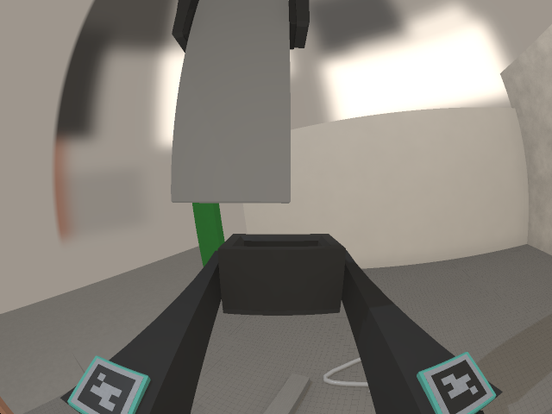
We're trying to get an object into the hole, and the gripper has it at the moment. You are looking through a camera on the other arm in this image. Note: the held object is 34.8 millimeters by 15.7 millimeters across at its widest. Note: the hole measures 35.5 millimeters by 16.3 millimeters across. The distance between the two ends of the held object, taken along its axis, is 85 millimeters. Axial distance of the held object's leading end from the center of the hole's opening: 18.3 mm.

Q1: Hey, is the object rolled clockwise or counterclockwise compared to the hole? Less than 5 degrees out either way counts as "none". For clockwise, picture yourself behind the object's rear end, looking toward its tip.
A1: none
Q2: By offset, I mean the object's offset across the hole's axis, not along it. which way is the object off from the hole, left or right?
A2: left
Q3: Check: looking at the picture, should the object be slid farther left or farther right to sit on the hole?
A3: Farther right
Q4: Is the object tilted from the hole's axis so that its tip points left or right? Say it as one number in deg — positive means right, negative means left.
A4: 0
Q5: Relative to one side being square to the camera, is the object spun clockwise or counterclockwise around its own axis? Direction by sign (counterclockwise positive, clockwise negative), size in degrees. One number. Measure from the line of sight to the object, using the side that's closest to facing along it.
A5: -12
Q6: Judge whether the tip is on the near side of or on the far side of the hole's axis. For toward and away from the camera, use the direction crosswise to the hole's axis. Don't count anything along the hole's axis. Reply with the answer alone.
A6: Near side
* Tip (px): (232, 201)
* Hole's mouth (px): (281, 240)
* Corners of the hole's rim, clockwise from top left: (244, 236), (318, 236), (325, 244), (237, 245)
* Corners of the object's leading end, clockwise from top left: (173, 202), (191, 200), (286, 201), (288, 203)
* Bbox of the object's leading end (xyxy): [173, 200, 288, 203]
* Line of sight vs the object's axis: 87 degrees
